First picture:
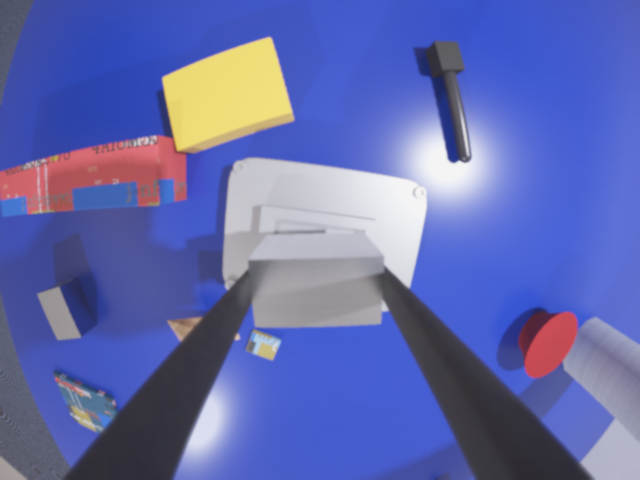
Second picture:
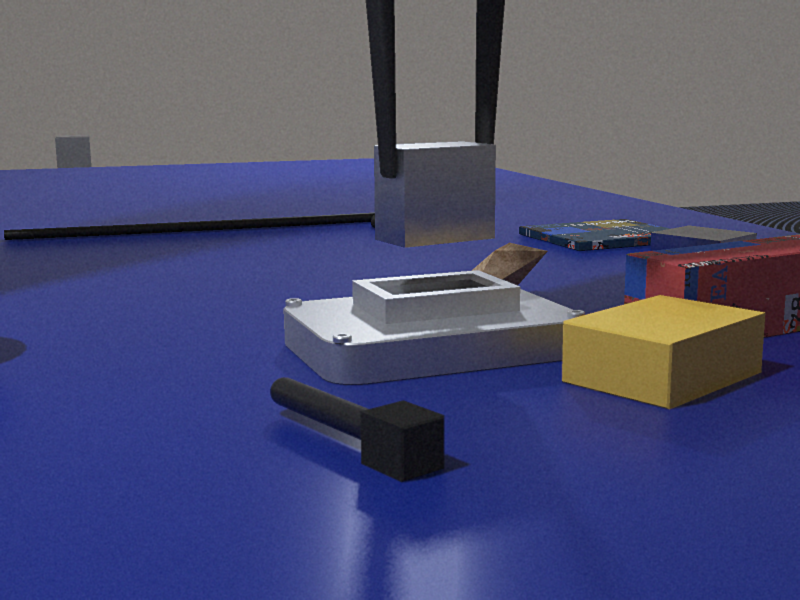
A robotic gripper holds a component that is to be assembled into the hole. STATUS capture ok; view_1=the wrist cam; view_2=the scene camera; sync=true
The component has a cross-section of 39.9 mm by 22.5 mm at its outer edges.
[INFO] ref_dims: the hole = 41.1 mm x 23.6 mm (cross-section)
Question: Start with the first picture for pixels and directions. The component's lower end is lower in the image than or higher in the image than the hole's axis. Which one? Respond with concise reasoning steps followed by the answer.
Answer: Leading end at [316, 260], hole at [314, 252]
Gap along the axis ≈ 17.6 mm
Pushed straight in, it lands at [316, 249]
Its miss has a component of 2.4 px up in the image
Scale that way ≈ 2.04 px/mm
Offset = 2.4 / 2.04 = 1.2 mm
Final answer: Higher

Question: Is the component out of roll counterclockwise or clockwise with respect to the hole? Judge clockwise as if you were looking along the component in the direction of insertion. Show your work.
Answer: Across its leading end, its midline runs from [268, 261] to [363, 258]
Matched to the hole, that would run from [268, 254] to [363, 265]
So it's rolled about 9° counterclockwise
Final answer: Counterclockwise
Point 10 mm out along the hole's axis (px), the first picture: [314, 257]
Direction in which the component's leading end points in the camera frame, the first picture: [-0.01, -0.22, 0.98]
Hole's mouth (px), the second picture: [434, 283]
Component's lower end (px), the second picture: [435, 239]
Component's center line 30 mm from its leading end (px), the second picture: [434, 160]
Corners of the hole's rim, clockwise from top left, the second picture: [374, 282], [470, 274], [496, 284], [396, 293]
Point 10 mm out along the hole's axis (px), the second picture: [434, 258]
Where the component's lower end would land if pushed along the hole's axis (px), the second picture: [435, 284]
